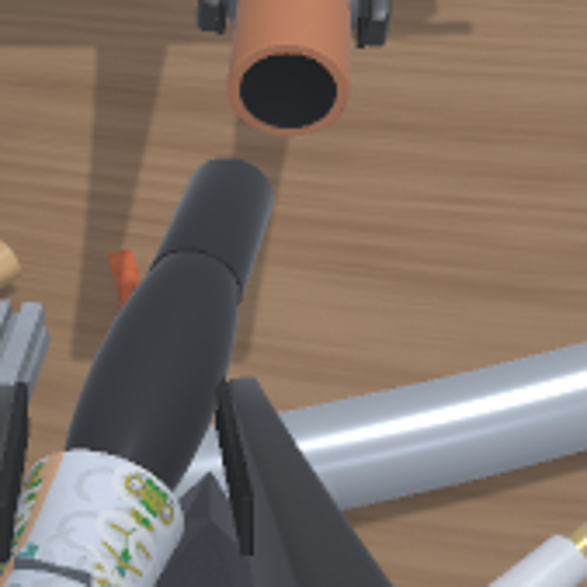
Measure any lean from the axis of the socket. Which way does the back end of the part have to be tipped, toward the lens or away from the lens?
Away from the lens
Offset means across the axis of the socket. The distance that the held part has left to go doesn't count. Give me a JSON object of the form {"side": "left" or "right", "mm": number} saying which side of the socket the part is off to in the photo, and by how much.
{"side": "left", "mm": 6.4}
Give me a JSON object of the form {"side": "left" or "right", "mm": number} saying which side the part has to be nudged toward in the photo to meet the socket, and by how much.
{"side": "right", "mm": 6.4}
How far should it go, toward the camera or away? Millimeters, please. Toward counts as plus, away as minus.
+4.3 mm
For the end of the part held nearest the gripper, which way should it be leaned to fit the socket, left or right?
right
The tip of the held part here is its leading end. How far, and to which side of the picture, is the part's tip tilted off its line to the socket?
8° to the right
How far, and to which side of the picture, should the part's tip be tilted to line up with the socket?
8° to the left
